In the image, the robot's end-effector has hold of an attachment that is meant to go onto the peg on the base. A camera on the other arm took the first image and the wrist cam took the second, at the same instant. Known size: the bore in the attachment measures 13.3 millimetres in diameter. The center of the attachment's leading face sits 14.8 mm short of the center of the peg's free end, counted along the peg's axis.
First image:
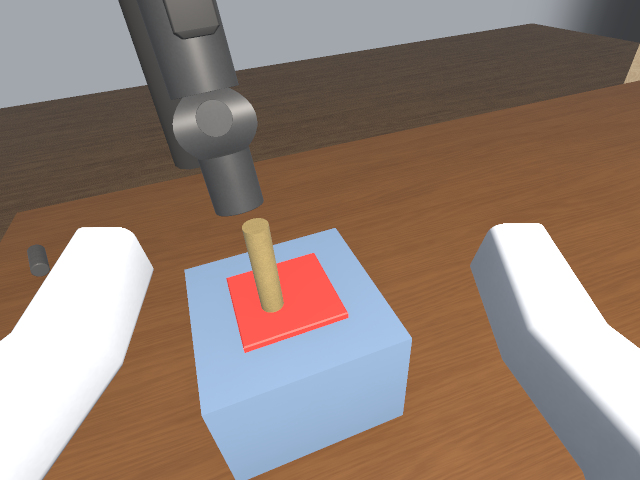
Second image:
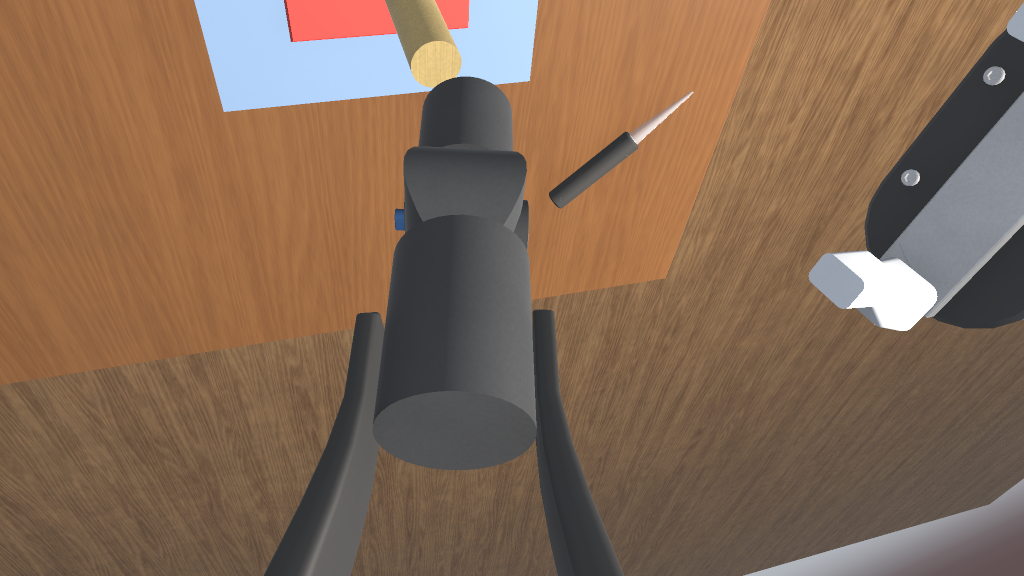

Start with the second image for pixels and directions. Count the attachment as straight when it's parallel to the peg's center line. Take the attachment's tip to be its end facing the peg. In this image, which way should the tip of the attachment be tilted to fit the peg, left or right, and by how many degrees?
Left, 15 degrees
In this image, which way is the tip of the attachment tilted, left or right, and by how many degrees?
Right, 15 degrees
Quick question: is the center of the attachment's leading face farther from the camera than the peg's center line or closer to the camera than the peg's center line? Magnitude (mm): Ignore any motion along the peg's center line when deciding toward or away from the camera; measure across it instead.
Farther, 6.4 mm
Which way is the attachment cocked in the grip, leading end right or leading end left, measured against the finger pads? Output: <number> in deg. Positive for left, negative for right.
0
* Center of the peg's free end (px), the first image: [255, 225]
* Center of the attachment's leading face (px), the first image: [240, 207]
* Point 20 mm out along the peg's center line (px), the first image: [247, 189]
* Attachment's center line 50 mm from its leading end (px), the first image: [203, 88]
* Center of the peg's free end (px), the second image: [436, 64]
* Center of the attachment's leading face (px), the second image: [467, 114]
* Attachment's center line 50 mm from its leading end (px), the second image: [461, 269]
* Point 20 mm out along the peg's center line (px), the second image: [455, 110]
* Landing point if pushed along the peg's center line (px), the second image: [452, 81]
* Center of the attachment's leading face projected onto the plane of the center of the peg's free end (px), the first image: [246, 233]
